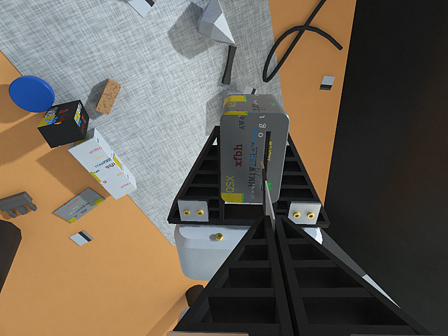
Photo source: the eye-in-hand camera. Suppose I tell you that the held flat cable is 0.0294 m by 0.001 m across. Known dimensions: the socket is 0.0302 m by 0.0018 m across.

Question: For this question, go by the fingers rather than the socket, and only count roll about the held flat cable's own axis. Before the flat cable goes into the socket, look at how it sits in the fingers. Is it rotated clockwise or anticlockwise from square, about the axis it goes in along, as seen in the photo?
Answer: It's rotated anticlockwise from square.
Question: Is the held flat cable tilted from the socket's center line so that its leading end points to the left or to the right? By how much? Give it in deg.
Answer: 1 degree left
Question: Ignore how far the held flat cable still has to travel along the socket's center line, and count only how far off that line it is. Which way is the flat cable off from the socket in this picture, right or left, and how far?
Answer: Left, 2.9 mm
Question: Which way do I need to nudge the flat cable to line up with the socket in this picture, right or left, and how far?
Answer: Right, 2.9 mm
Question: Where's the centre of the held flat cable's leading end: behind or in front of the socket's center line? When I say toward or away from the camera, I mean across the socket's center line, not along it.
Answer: Behind
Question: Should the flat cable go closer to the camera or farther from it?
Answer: Closer
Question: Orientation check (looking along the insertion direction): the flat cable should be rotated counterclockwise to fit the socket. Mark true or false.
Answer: False
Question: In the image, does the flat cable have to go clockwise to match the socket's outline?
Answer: Yes.
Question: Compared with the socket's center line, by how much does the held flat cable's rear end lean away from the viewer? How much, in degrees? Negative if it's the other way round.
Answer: 19
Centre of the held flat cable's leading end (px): (262, 184)
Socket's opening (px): (265, 163)
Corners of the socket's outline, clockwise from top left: (266, 131), (270, 131), (264, 191), (260, 190)
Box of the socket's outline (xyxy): [260, 131, 270, 191]
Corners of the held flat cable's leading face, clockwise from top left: (260, 161), (263, 161), (264, 202), (262, 202)
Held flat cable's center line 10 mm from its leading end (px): (266, 202)
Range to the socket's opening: 10.4 cm
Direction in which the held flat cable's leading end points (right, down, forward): [-0.04, -0.73, 0.68]
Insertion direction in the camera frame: [0.05, -0.49, 0.87]
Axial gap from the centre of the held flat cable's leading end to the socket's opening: 5.9 mm
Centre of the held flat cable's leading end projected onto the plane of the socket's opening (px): (261, 176)
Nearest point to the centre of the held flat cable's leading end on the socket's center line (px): (266, 170)
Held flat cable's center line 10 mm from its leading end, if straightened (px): (264, 197)
